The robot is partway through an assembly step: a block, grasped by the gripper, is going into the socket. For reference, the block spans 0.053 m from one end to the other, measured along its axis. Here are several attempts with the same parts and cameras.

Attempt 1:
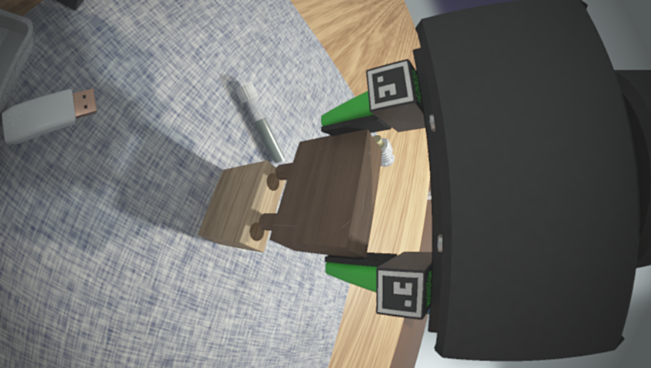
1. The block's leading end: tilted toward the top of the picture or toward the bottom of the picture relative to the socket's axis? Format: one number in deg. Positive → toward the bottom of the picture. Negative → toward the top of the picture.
-0.6
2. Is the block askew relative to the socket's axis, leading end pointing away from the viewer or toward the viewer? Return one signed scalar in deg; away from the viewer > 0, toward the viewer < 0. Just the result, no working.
0.3
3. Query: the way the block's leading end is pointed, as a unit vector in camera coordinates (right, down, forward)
[-0.82, 0.07, 0.57]
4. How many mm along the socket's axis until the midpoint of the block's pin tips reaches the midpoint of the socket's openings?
2.5 mm

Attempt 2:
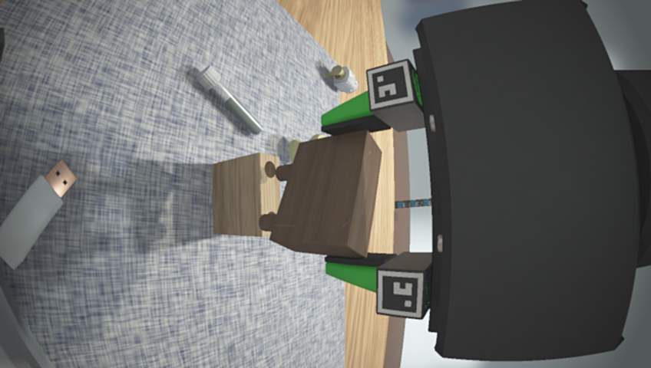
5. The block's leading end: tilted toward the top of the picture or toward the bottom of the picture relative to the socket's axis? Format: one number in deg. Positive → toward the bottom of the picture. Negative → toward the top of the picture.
-1.0
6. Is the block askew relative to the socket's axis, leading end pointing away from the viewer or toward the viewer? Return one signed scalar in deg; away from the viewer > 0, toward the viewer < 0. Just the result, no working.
5.7
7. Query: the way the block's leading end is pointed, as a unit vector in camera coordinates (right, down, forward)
[-0.82, 0.08, 0.57]
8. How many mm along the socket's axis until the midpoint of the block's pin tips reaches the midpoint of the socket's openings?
6.6 mm

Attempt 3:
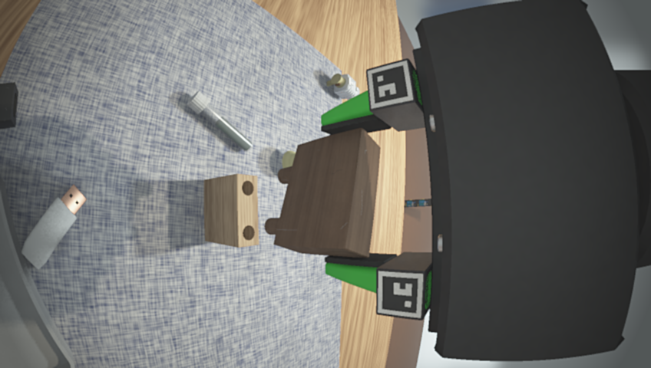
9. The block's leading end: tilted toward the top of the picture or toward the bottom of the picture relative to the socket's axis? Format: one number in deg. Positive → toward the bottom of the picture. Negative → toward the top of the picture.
2.3
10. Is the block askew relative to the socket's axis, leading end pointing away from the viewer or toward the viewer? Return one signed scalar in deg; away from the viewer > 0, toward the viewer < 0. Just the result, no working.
4.6
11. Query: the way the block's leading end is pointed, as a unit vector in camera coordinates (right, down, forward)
[-0.77, 0.12, 0.63]
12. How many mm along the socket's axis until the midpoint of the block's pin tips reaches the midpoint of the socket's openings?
31.8 mm

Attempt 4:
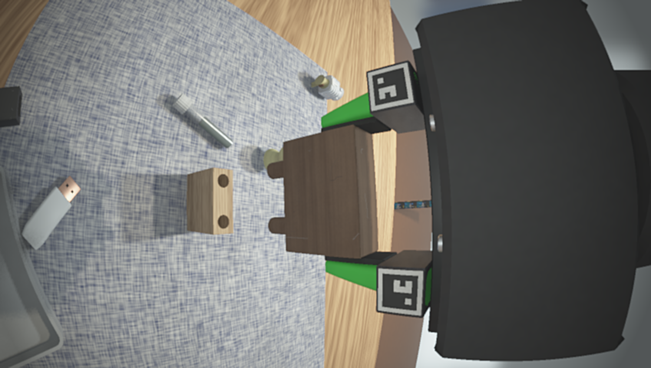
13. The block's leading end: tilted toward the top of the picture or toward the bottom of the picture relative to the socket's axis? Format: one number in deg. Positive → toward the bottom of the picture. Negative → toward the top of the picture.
0.3
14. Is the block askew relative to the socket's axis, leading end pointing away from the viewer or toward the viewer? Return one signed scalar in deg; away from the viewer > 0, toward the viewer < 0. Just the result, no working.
0.0
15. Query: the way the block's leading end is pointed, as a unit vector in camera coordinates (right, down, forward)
[-0.82, 0.09, 0.57]
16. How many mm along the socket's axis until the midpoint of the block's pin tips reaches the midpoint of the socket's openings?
54.8 mm

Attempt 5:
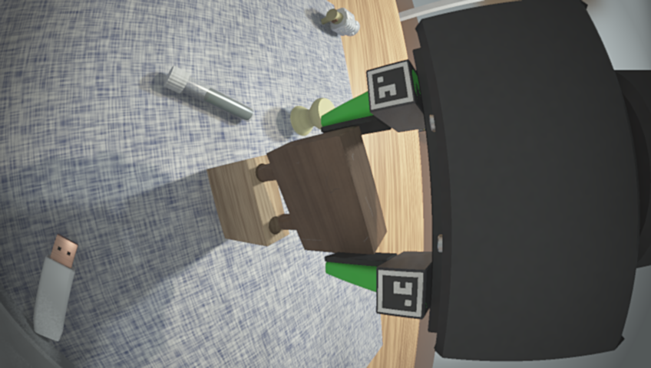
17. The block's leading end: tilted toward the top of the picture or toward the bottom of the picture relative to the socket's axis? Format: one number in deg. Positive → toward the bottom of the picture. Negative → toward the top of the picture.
1.3
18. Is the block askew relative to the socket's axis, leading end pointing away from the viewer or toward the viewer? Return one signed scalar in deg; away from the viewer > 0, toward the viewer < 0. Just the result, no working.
-1.3
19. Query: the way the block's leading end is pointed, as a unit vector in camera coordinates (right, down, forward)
[-0.81, 0.09, 0.59]
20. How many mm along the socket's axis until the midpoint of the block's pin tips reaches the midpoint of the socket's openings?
0.4 mm

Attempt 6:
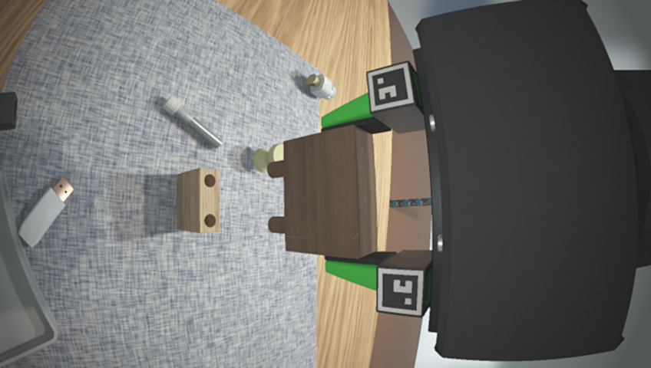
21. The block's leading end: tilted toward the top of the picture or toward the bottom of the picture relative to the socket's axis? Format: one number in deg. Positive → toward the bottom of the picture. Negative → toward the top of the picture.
0.0
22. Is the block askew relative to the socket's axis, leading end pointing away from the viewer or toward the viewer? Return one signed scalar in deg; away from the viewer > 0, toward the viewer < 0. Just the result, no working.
0.0
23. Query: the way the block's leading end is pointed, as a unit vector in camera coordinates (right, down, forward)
[-0.82, 0.08, 0.57]
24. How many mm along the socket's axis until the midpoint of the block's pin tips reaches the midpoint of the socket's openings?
64.7 mm

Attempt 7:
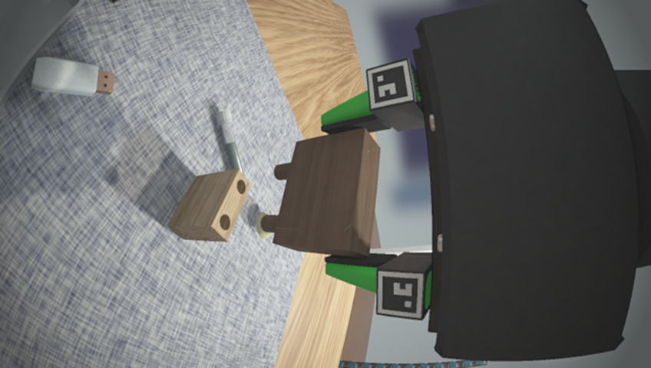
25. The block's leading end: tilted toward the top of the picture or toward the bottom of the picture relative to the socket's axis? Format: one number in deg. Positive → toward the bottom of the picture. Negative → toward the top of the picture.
-1.2
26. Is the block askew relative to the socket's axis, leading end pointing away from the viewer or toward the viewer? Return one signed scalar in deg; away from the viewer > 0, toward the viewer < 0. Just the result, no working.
15.2
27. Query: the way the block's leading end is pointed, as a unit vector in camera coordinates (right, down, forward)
[-0.82, 0.08, 0.57]
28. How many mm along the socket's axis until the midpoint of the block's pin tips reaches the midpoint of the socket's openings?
34.6 mm
